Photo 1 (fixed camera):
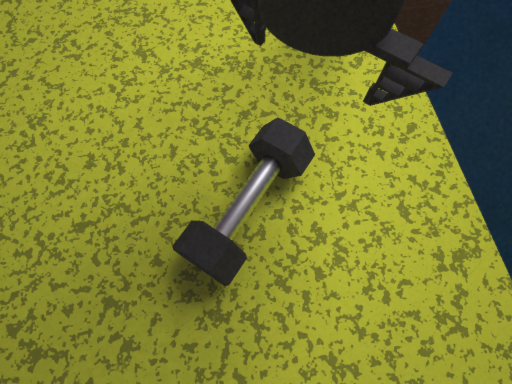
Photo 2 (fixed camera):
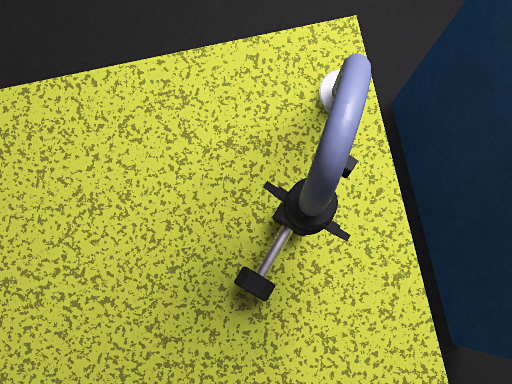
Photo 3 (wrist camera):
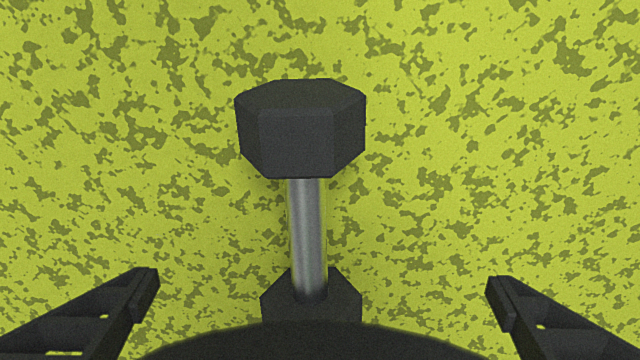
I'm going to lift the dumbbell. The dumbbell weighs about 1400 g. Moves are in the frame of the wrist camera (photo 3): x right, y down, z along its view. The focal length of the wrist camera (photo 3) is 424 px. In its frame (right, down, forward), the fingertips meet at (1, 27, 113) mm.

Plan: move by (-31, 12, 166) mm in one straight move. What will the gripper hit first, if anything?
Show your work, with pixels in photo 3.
Path of the gripper's tip: (322, 280) to (273, 239)
Height above the table: 158 mm to 17 mm
Nothing is in the way.
Answer: Nothing
